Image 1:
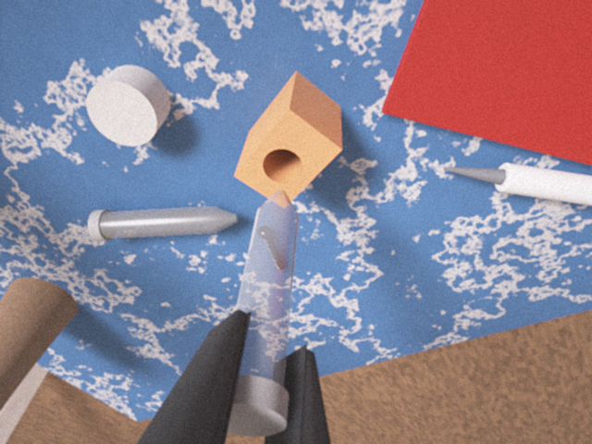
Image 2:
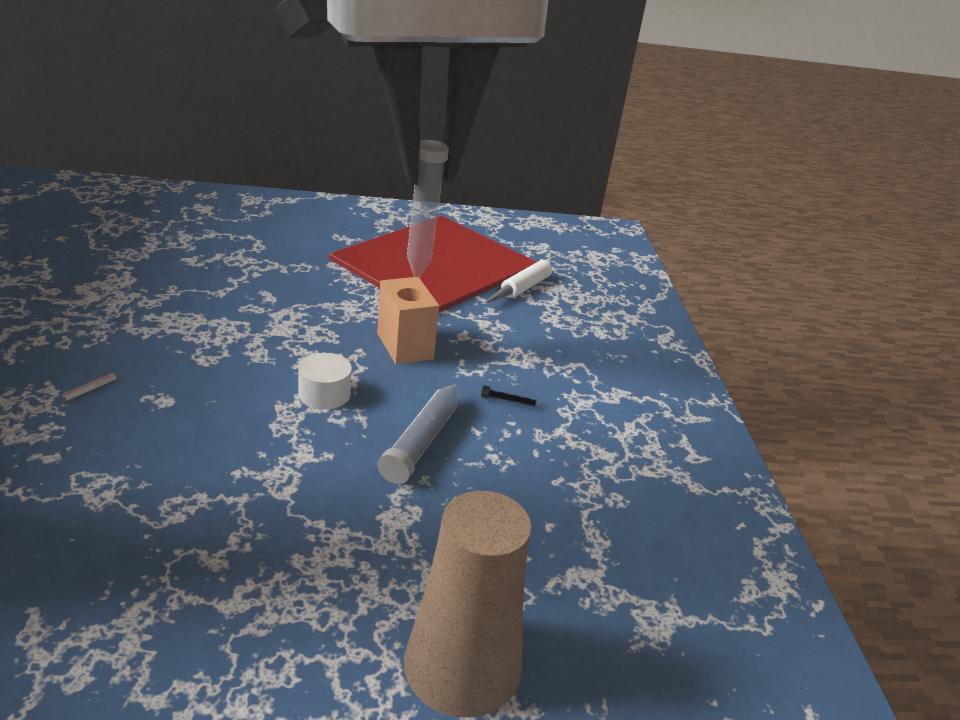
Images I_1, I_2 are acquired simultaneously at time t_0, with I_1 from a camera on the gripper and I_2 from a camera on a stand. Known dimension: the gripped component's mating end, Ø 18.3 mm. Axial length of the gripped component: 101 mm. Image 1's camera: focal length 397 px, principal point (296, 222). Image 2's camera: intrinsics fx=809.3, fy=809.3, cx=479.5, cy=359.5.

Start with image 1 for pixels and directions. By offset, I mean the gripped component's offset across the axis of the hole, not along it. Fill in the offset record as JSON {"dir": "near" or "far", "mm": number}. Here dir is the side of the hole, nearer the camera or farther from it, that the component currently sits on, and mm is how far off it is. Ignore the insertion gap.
{"dir": "far", "mm": 3.9}
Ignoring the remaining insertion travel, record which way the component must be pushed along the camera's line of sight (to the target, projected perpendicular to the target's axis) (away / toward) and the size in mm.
Toward, 3.9 mm
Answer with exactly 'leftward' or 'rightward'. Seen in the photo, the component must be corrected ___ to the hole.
leftward
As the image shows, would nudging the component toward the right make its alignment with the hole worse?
Yes
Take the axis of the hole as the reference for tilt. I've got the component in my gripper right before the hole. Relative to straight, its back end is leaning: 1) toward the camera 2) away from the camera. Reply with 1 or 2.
2
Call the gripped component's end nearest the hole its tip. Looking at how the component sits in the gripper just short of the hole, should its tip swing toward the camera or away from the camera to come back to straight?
Its tip should swing 2° away from the camera.
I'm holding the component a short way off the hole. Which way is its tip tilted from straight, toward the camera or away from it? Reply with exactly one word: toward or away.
toward
